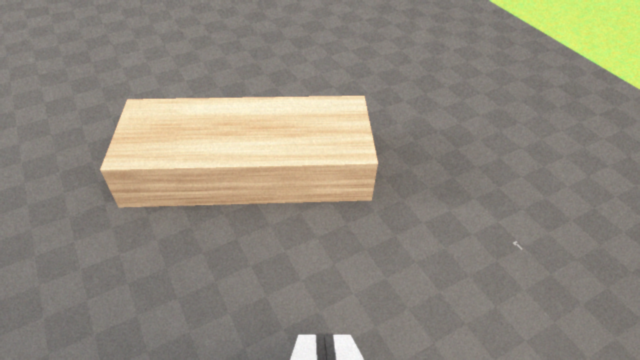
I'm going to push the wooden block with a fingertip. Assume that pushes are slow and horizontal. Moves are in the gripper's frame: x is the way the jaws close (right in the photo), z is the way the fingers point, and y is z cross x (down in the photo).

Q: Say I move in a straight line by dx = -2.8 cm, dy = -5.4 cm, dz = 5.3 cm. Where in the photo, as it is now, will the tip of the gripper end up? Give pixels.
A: [247, 151]

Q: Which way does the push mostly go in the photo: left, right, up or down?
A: up

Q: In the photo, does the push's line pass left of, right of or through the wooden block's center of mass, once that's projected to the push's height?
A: Through it

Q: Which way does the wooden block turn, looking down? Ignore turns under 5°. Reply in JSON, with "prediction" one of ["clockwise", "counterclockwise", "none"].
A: {"prediction": "none"}

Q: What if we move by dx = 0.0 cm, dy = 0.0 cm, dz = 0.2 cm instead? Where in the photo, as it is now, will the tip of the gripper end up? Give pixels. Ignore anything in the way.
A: [323, 348]

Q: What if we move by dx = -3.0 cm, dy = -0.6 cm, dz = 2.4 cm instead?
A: [228, 301]

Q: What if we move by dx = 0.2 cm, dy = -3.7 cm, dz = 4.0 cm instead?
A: [326, 200]
